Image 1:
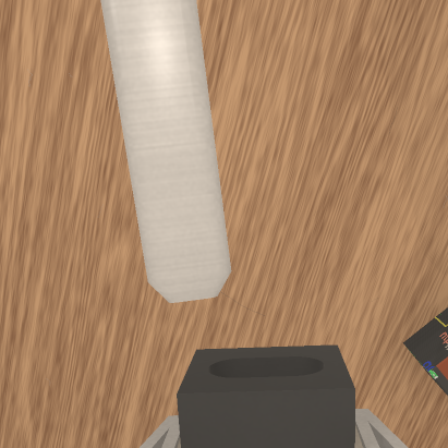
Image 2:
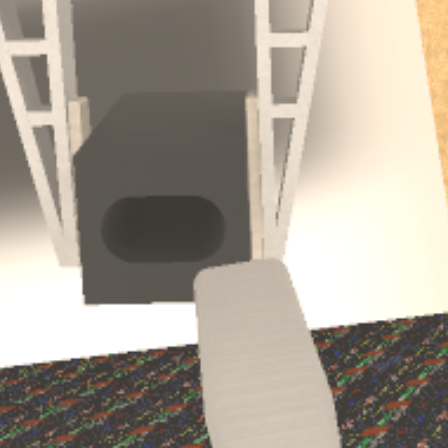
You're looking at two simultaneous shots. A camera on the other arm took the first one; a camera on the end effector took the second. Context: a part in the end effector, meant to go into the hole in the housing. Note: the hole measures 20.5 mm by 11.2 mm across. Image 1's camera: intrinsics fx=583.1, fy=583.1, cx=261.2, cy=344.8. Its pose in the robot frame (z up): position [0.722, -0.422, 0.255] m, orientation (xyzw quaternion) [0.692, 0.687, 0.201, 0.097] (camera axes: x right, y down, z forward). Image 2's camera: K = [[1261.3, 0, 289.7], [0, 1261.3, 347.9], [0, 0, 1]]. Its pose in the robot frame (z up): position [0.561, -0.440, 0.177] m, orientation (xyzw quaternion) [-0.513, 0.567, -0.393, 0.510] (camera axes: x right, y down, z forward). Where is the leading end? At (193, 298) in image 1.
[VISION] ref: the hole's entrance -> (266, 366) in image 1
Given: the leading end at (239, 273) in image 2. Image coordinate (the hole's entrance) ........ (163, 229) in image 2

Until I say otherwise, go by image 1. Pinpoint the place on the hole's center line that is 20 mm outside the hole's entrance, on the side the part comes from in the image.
(261, 252)
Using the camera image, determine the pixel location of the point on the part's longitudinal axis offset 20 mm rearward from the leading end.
(176, 183)
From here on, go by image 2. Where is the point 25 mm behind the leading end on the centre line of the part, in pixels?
(250, 322)
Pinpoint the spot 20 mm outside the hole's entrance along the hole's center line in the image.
(153, 260)
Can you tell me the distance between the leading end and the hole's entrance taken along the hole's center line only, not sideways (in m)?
0.0117
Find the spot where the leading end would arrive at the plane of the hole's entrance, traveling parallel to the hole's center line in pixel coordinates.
(241, 254)
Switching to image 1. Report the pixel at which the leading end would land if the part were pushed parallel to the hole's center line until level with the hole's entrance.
(197, 361)
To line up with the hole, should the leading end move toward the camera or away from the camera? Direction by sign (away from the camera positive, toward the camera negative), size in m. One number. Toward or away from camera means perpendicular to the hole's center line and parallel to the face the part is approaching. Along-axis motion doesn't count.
-0.0055
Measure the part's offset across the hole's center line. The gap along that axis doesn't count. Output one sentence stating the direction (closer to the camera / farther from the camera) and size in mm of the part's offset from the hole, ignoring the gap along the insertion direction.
The part is 5.5 mm farther from the camera.
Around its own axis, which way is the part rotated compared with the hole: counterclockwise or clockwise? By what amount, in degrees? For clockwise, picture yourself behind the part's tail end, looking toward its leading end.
7° counterclockwise
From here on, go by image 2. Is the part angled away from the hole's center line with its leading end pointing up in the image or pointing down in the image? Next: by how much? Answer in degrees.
0°
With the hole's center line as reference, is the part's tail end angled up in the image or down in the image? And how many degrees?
0°
